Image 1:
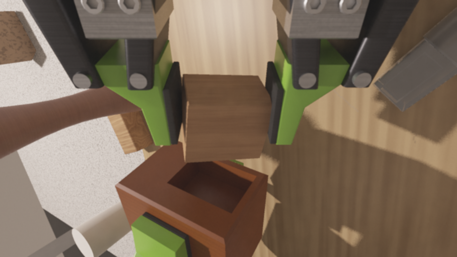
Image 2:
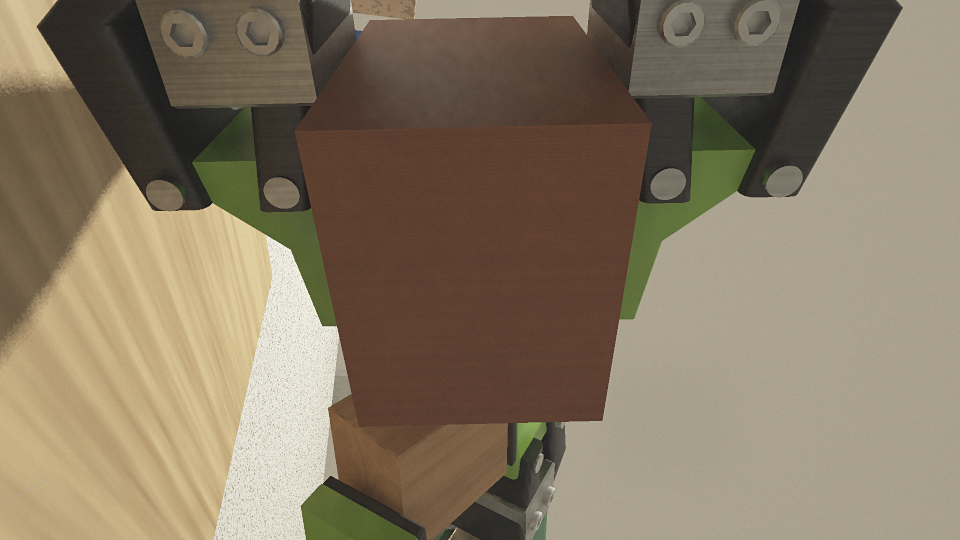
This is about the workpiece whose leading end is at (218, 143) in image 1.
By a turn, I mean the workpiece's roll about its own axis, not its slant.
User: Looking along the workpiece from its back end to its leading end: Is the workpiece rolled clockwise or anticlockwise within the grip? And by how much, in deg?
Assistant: anticlockwise, 11°

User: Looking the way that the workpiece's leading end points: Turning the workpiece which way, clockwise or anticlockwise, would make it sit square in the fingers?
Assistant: clockwise

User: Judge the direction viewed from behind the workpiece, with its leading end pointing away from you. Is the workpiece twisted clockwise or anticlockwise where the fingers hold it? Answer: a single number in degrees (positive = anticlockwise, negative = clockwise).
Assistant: +11

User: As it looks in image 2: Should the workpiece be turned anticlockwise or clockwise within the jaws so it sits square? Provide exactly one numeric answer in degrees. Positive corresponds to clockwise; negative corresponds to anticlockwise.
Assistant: -11
